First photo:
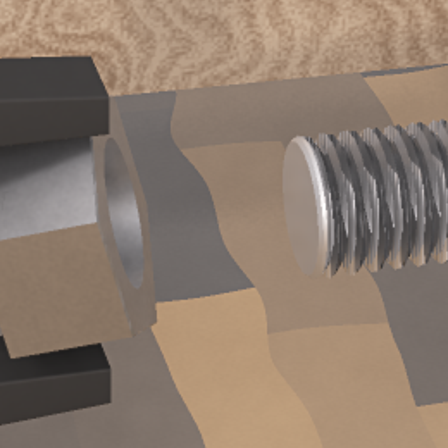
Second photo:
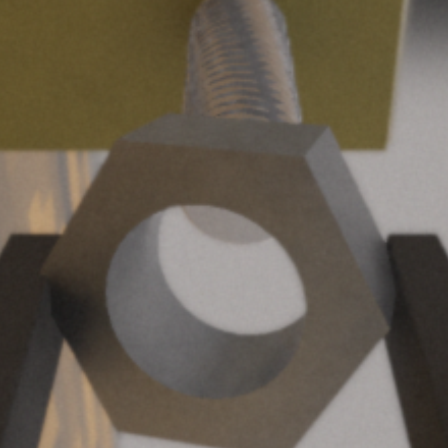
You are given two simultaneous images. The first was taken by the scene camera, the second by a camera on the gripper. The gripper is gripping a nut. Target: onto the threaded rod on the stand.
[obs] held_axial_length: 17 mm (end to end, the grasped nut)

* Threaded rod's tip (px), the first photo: (300, 208)
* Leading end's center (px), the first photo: (124, 213)
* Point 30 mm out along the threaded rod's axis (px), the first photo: (82, 234)
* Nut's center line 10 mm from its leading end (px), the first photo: (52, 226)
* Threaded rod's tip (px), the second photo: (244, 192)
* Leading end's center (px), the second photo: (241, 253)
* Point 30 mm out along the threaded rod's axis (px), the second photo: (249, 327)
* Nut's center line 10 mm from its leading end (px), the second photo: (220, 281)
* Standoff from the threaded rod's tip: 23.0 mm
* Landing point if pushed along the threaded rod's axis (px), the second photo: (238, 158)
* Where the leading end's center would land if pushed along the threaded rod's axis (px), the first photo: (289, 193)
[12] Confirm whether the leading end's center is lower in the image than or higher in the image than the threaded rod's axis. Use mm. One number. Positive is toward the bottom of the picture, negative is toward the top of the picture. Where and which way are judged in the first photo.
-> -2.2
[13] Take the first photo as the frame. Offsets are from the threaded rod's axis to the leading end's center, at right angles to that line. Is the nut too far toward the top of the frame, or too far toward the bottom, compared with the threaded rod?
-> Too far toward the top
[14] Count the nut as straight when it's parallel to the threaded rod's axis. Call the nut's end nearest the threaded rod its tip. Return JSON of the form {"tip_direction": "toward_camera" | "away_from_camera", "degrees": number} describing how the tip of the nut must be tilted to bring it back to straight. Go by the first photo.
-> {"tip_direction": "away_from_camera", "degrees": 21.5}
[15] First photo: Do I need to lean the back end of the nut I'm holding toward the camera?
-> Yes.
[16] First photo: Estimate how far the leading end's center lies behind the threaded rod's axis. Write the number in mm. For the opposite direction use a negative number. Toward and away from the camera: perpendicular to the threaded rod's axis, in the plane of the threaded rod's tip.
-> 5.1
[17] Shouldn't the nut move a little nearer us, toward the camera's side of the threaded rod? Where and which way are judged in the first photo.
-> Yes
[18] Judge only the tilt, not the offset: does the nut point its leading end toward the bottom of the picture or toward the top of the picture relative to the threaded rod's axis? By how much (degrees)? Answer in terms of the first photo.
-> 3.6° up
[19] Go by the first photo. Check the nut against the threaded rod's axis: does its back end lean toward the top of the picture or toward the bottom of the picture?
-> Down
